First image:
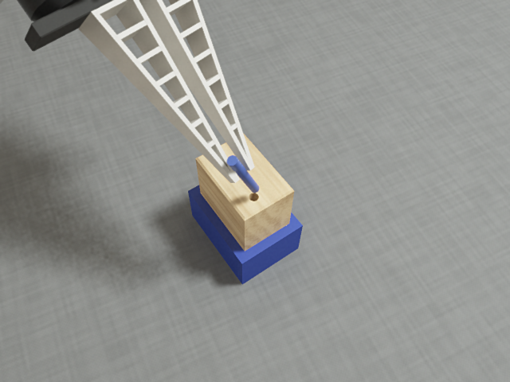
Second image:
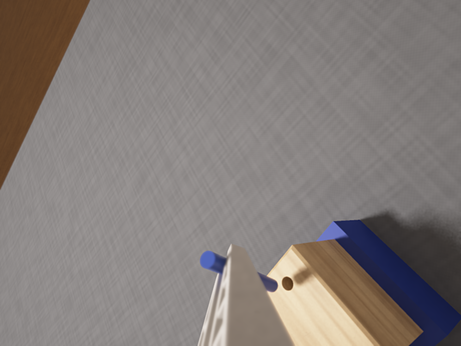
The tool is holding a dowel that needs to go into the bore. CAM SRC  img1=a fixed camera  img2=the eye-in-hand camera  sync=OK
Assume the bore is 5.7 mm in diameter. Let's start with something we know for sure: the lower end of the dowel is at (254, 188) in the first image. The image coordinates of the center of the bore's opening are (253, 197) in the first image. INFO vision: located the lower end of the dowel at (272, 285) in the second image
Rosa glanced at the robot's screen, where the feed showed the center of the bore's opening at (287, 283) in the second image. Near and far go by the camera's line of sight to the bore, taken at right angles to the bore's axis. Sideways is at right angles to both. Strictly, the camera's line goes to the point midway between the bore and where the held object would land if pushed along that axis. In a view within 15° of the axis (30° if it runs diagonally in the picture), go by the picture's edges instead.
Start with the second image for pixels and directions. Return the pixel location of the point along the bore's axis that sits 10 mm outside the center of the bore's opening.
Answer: (273, 287)

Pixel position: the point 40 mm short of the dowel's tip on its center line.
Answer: (219, 264)

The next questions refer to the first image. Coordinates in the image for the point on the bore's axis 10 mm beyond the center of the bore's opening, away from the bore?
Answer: (254, 187)

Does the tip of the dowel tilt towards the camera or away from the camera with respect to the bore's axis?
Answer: away

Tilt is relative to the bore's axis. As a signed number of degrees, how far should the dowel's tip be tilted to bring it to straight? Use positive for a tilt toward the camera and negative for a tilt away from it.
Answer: +17°

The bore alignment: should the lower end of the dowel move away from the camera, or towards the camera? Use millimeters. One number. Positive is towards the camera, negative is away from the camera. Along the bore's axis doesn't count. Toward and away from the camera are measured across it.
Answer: -0.7

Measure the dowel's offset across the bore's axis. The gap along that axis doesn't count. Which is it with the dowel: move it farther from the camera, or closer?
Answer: Move it farther from the camera, 0.7 mm.

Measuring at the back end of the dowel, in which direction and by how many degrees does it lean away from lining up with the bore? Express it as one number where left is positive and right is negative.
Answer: +13°

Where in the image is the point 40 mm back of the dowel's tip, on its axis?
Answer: (236, 165)

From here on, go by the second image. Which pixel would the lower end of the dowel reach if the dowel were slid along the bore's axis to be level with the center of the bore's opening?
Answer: (286, 281)

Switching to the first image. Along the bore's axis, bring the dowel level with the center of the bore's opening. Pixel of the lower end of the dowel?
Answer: (254, 198)

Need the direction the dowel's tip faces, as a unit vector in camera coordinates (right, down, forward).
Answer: [0.22, 0.28, 0.93]

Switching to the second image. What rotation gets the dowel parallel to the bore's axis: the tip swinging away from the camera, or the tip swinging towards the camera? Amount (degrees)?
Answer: towards, 16°

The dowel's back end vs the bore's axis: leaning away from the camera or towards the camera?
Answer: towards
